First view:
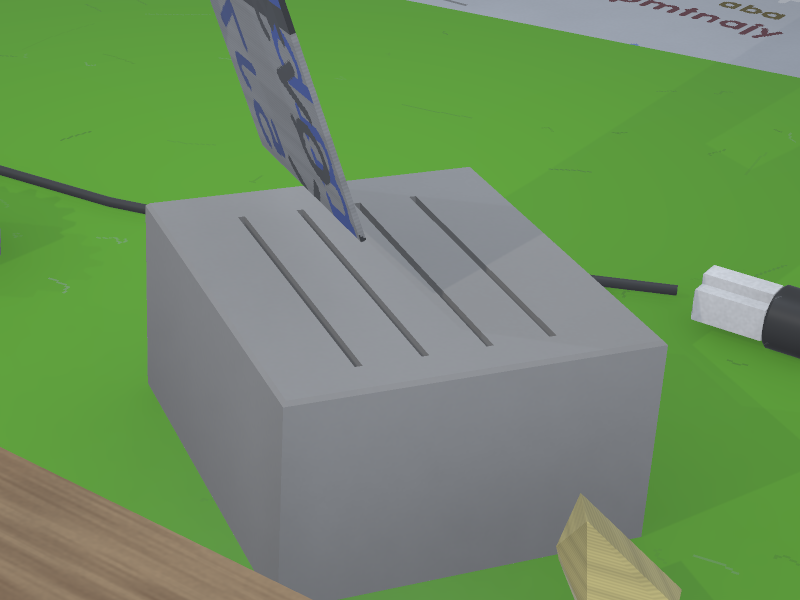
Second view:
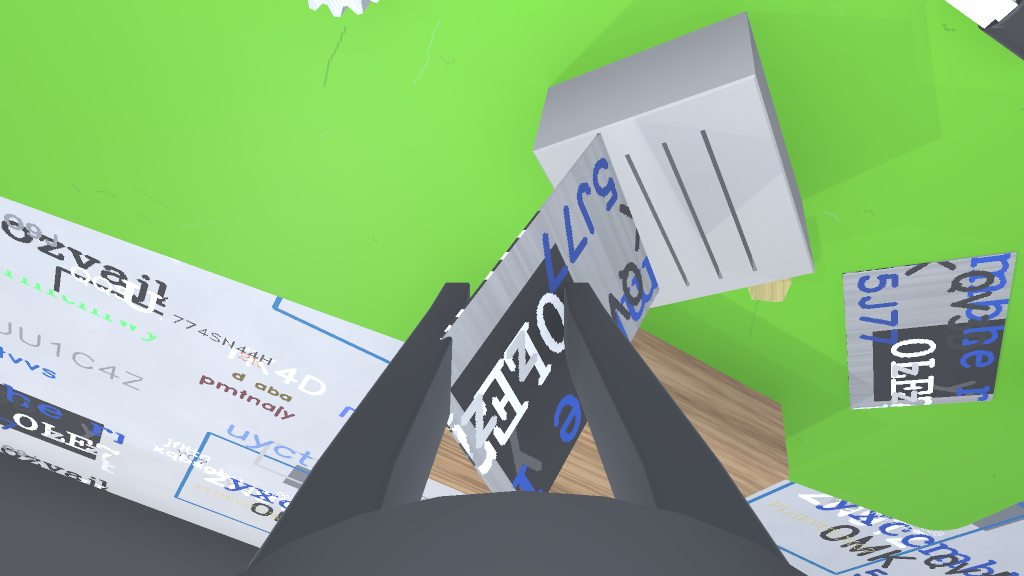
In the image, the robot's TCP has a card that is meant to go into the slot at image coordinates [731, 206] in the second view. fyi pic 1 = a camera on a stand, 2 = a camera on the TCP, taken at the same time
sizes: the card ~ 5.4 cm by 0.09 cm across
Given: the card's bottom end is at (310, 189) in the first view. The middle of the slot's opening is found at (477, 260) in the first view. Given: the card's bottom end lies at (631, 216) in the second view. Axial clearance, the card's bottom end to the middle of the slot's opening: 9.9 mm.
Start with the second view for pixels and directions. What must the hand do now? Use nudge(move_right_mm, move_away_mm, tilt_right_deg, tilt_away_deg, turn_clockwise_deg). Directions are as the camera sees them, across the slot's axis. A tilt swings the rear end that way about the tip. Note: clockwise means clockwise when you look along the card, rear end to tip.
nudge(27.5, 5.3, 20, 1, -2)
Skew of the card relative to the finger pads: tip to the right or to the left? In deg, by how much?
29 degrees right
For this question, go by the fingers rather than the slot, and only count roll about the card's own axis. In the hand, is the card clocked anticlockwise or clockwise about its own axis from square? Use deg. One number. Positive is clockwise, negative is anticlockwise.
-27
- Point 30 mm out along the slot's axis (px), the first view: (491, 87)
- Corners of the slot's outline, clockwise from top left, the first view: (411, 199), (418, 198), (553, 332), (546, 333)
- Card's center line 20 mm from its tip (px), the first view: (271, 78)
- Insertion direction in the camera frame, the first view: [-0.05, 0.89, 0.45]
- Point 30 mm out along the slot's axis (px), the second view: (736, 280)
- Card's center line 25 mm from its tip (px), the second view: (594, 274)
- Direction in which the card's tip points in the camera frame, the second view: [0.48, -0.66, 0.57]
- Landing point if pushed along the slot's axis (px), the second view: (632, 194)
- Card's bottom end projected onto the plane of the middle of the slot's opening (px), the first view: (308, 244)
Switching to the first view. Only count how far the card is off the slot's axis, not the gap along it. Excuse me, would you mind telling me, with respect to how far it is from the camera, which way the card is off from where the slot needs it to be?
Too far from the camera
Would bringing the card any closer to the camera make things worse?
No
